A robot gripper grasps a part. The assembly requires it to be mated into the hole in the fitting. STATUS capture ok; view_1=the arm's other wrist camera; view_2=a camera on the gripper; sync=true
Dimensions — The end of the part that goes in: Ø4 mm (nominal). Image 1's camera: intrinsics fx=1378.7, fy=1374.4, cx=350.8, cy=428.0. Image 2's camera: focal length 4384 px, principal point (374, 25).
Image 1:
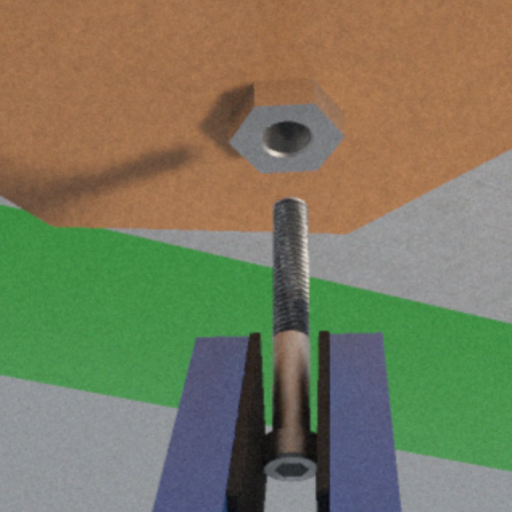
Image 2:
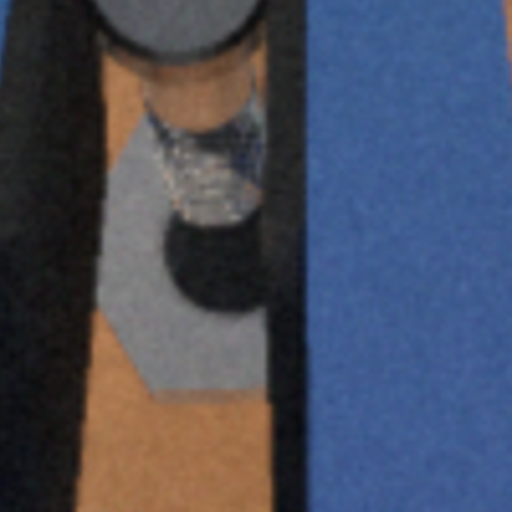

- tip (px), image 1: (290, 207)
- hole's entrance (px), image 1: (287, 139)
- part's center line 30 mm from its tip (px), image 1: (291, 443)
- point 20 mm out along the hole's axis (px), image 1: (295, 283)
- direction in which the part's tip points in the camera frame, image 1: [-0.03, -0.88, 0.48]
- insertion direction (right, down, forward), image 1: [-0.06, -0.87, 0.48]
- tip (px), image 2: (215, 177)
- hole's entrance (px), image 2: (230, 245)
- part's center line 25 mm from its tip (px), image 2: (187, 25)
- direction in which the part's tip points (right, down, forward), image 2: [0.00, 0.23, 0.97]
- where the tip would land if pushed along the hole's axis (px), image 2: (231, 220)
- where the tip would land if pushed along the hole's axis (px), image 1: (287, 145)
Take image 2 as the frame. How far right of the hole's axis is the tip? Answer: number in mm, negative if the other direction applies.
0.0
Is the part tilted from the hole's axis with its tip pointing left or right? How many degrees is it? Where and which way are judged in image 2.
left, 2°
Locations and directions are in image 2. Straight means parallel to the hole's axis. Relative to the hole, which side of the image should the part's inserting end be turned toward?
Right
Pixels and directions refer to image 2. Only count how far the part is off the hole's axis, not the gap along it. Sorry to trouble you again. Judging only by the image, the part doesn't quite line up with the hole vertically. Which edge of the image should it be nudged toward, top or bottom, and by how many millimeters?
Bottom, 1.0 mm
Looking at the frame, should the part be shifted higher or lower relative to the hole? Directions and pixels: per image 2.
Lower
